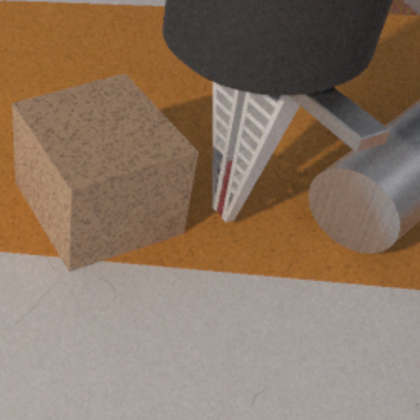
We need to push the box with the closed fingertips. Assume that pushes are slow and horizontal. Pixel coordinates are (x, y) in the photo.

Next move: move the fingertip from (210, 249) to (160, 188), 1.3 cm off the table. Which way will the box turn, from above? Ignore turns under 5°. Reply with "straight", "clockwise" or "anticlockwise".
anticlockwise
